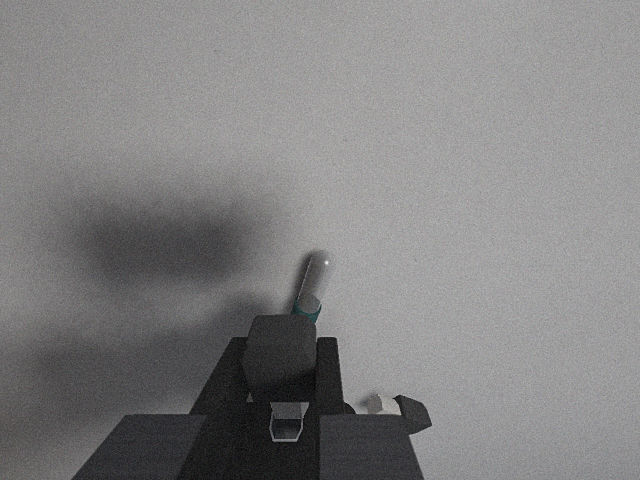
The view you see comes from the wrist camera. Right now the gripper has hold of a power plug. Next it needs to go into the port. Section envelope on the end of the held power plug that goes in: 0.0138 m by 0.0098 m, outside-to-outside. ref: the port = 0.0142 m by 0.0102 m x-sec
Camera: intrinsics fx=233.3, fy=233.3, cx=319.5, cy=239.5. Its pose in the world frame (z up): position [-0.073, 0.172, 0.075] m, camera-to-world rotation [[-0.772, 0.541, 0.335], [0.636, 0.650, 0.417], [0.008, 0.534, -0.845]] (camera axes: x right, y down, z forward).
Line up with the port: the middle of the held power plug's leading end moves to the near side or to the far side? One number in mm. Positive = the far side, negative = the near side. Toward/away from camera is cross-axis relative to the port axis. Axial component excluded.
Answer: +7

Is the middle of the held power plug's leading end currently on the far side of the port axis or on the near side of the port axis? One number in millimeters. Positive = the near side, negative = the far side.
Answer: +7

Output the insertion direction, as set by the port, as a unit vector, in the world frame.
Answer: [0.64, 0.77, 0.00]

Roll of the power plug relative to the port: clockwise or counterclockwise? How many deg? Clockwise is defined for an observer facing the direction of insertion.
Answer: 0°

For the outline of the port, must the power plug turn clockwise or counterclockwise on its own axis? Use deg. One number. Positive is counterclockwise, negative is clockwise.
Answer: 0

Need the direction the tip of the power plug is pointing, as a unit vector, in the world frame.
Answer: [0.63, 0.78, 0.02]
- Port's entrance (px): [286, 425]
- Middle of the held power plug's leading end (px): [290, 403]
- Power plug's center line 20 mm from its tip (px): [285, 373]
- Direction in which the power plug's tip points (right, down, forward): [0.01, 0.85, 0.52]
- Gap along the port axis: 38 mm
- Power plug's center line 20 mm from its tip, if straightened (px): [286, 375]
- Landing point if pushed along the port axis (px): [295, 442]
